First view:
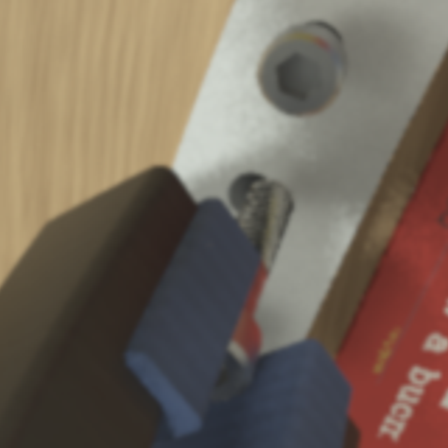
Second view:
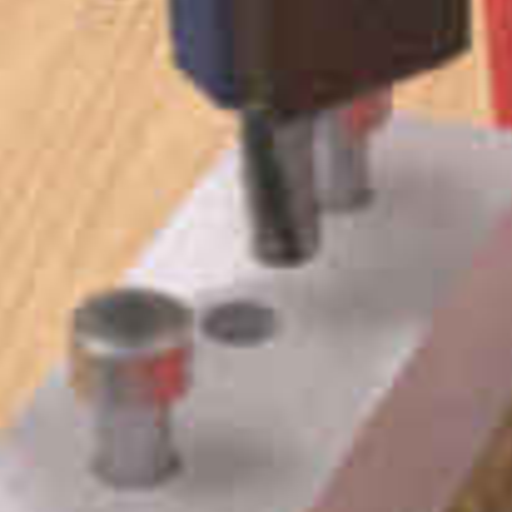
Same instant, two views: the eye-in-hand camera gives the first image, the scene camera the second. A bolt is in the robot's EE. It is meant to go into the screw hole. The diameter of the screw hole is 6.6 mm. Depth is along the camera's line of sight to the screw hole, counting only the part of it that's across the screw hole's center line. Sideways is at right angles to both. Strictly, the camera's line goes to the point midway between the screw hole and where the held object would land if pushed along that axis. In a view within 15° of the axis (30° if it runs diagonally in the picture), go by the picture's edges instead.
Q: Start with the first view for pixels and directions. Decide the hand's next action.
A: Tilt the bolt's rear end 8° nearer to the camera, pivoting on its tip. Move the bolt 2.4 mm to the left and 3.4 mm further from the camera. Then slide it straight in.
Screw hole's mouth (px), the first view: (252, 196)
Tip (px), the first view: (271, 199)
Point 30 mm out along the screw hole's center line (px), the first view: (194, 322)
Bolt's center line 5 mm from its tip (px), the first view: (262, 221)
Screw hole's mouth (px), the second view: (239, 323)
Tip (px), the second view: (284, 248)
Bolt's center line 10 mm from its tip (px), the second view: (277, 142)
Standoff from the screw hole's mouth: 5.4 mm
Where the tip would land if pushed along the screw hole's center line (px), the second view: (285, 307)
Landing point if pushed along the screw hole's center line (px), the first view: (279, 181)
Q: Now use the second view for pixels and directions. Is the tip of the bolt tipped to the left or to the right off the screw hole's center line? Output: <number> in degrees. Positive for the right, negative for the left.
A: 3
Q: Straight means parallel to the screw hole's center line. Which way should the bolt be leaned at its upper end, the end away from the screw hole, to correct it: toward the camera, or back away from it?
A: Back away from it
